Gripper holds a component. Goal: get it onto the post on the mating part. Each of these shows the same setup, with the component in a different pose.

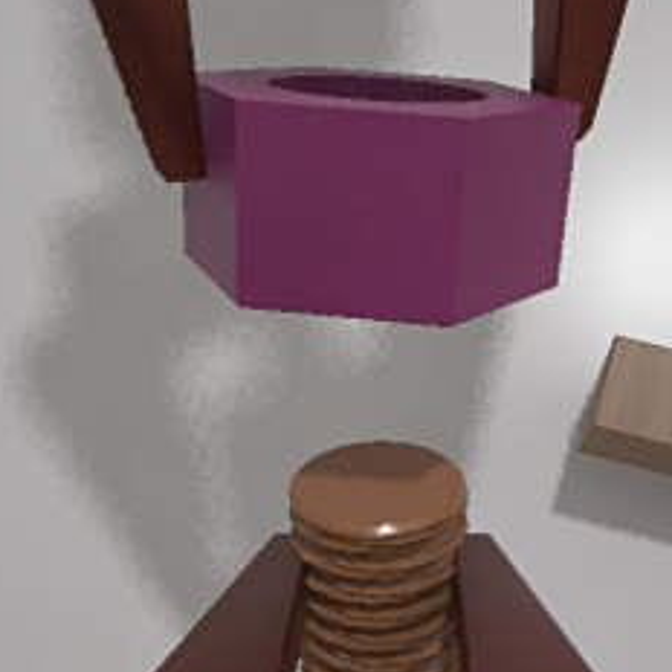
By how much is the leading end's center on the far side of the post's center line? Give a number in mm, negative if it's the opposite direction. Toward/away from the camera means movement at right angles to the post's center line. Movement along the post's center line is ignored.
2.4
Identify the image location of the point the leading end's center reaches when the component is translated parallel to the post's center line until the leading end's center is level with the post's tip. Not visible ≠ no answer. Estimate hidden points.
(376, 471)

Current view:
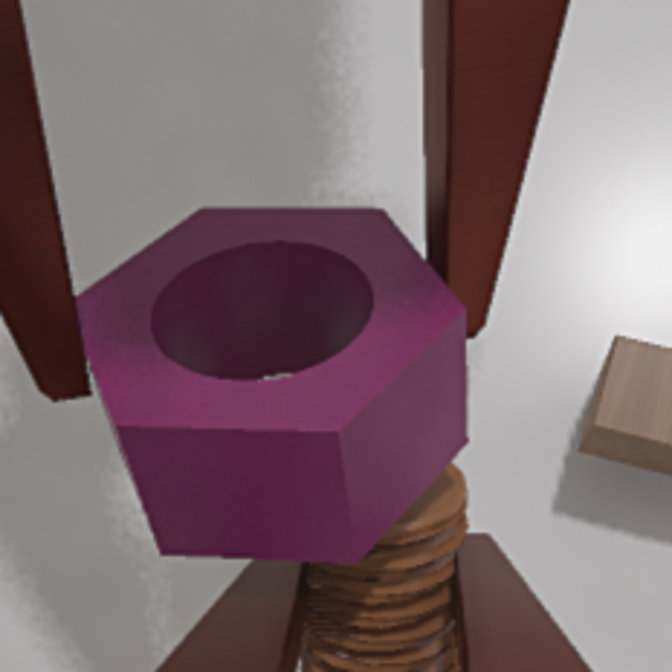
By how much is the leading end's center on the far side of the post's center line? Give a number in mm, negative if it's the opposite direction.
-2.2
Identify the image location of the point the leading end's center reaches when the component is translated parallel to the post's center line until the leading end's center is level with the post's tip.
(292, 494)

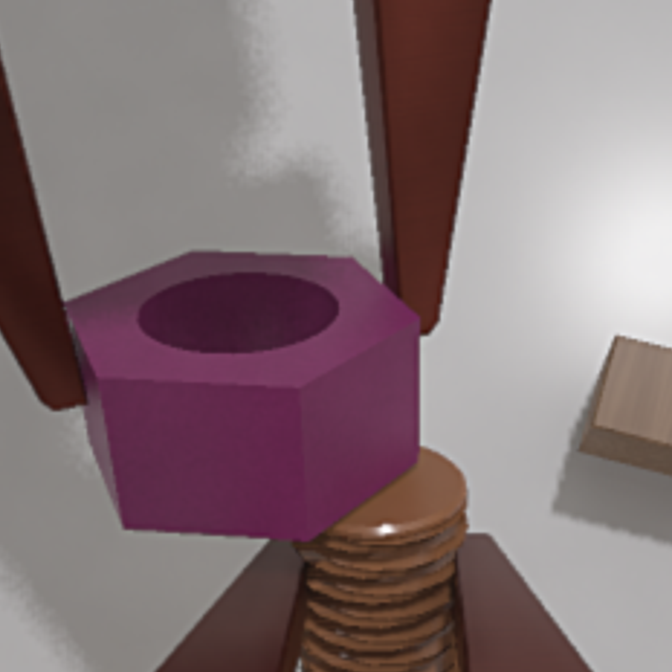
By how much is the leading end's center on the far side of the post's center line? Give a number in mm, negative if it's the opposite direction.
6.8
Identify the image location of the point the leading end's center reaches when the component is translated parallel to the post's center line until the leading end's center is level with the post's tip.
(253, 463)

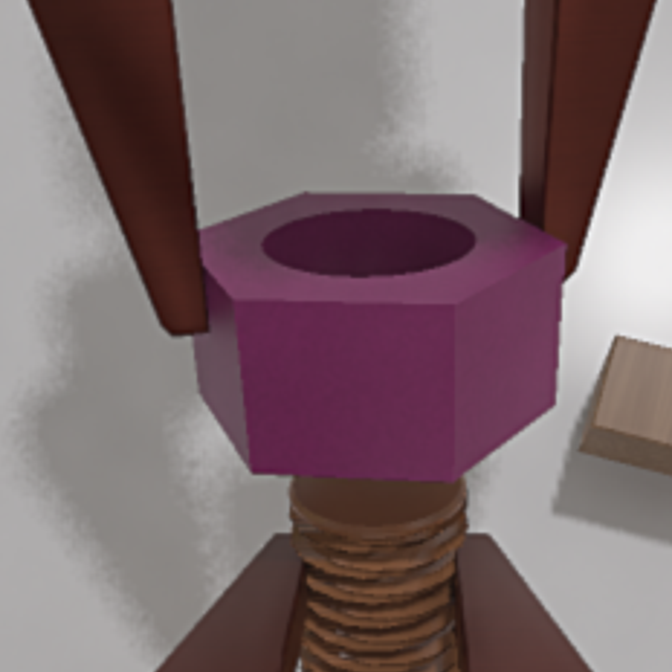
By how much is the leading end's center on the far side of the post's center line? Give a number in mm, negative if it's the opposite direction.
0.0
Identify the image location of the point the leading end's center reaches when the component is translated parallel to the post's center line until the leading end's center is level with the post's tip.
(377, 480)

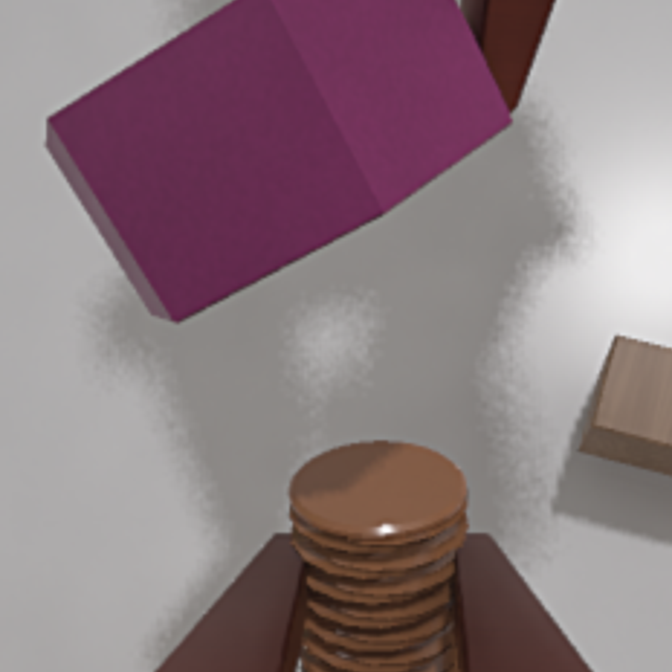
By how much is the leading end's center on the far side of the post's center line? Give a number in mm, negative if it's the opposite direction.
-9.2
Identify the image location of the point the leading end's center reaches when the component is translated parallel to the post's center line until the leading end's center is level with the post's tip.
(338, 521)

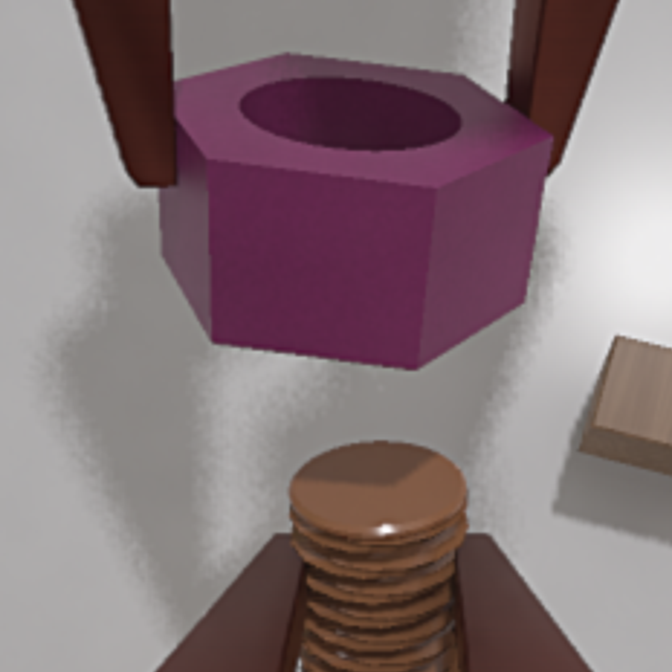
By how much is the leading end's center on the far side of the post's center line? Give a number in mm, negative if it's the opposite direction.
5.1
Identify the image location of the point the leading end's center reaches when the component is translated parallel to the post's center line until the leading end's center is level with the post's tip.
(350, 462)

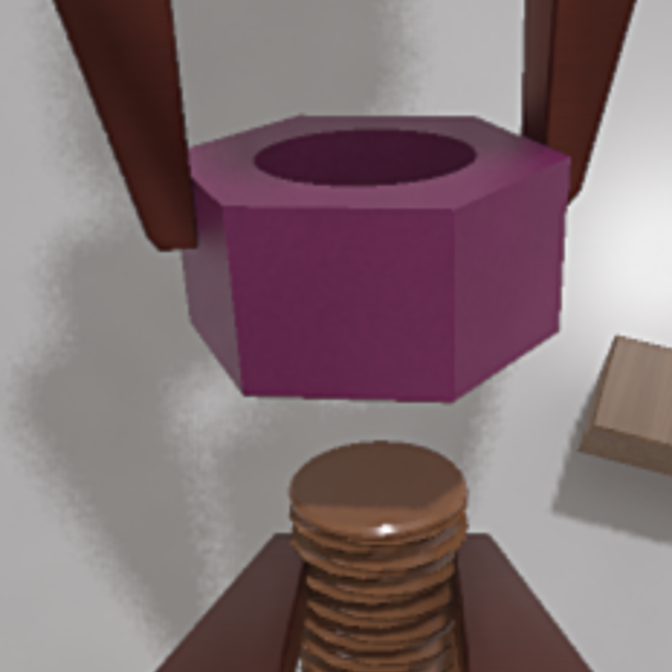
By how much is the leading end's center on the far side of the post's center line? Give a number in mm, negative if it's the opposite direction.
0.2
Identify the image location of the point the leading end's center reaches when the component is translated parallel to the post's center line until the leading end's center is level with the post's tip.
(377, 480)

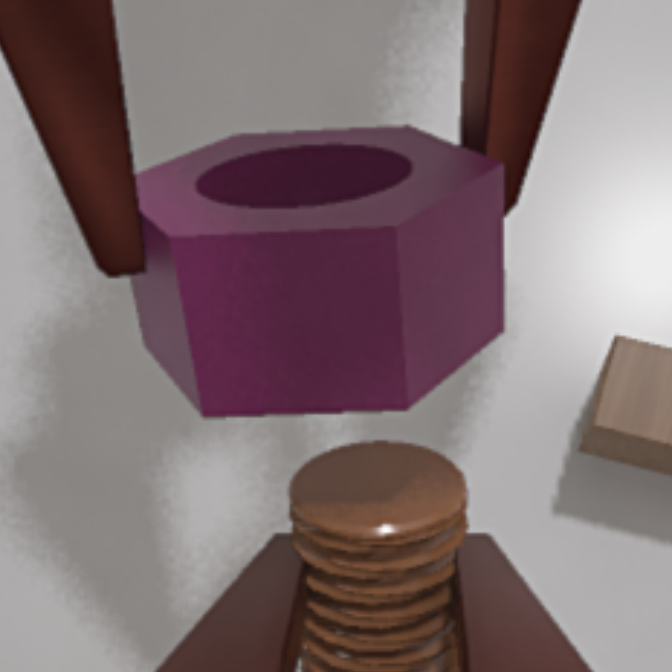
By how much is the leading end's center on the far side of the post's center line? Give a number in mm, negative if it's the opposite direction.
2.8
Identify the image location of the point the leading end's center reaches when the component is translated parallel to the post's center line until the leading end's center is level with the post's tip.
(330, 472)
